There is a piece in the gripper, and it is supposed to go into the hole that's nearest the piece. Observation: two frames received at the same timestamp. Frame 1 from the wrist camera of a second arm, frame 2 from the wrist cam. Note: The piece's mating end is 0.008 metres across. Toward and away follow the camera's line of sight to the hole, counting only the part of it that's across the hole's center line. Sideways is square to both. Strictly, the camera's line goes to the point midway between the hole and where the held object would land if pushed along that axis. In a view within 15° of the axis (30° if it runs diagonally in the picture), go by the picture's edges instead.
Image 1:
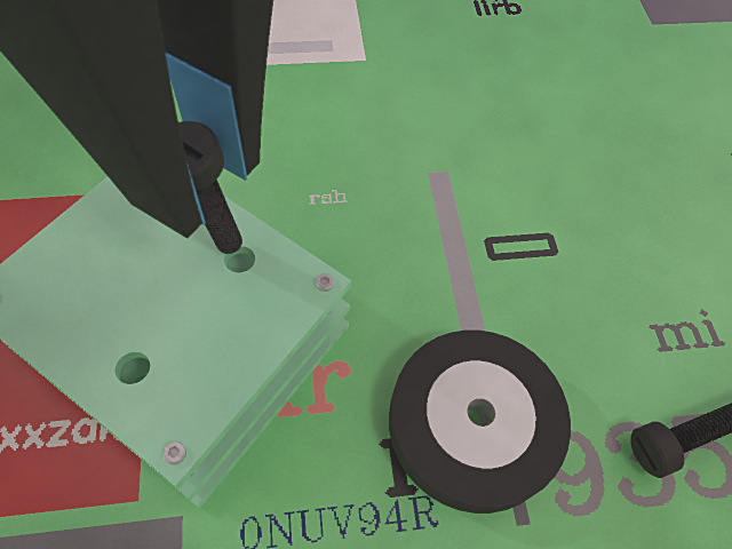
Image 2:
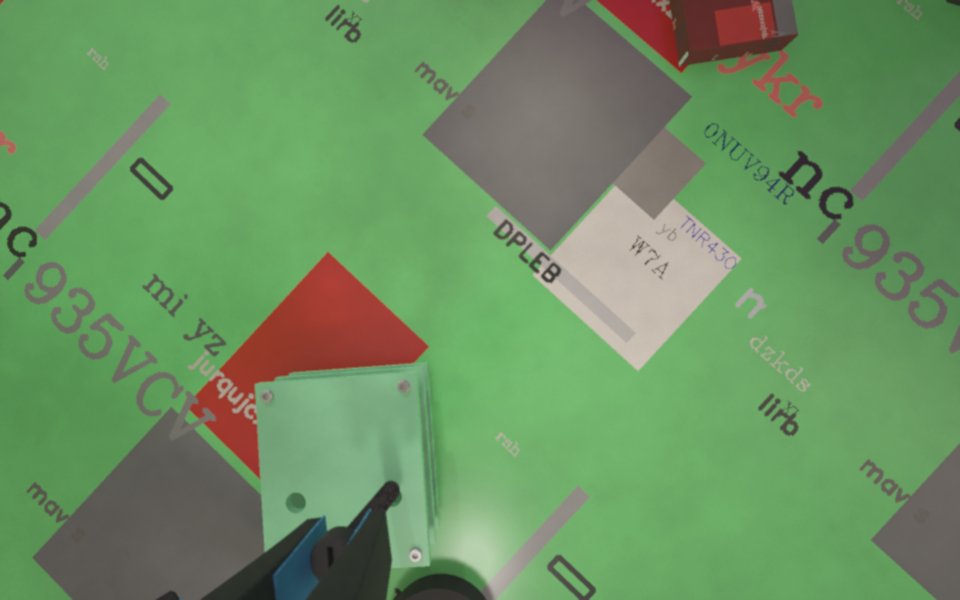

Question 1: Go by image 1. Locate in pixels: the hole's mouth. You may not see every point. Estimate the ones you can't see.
[239, 259]
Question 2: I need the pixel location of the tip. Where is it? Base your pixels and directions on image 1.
[229, 242]
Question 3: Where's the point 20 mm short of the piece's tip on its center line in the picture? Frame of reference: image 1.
[213, 208]
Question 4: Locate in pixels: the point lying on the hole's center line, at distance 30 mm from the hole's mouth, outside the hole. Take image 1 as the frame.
[225, 198]
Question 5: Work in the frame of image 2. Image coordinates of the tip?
[391, 489]
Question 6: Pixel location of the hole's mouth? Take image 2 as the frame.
[391, 496]
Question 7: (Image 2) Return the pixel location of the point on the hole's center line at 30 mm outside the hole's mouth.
[369, 537]
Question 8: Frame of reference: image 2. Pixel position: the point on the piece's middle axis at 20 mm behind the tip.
[371, 514]
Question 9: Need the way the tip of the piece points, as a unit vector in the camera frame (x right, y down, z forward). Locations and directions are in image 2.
[0.15, 0.01, 0.99]
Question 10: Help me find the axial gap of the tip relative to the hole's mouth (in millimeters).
3.3
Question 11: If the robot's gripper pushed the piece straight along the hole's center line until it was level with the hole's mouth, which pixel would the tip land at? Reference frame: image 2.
[393, 485]
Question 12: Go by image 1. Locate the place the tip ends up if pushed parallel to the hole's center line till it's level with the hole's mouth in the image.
[231, 248]
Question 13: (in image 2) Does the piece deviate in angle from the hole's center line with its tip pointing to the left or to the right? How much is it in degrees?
5.7° right
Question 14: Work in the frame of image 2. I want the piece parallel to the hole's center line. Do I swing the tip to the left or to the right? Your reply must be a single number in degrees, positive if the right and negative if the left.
-5.7
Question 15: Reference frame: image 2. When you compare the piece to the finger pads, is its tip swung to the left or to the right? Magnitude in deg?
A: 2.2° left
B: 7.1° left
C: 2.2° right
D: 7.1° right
D
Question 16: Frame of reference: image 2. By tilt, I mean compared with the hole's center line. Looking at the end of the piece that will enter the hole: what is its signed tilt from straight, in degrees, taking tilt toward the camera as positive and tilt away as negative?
4.3°
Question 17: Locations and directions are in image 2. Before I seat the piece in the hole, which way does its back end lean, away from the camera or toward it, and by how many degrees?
Away from the camera, by 4.3 degrees.
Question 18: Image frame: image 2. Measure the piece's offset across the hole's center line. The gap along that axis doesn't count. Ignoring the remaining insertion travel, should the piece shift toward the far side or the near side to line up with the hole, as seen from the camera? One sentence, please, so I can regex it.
It should shift toward the far side.
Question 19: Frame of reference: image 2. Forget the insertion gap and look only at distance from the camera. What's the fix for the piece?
Move it away from the camera.
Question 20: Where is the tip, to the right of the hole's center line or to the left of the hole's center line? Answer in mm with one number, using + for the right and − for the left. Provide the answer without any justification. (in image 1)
-1.7
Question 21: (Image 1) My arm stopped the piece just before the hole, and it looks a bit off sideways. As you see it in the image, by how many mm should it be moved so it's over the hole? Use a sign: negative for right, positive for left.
-1.7 mm
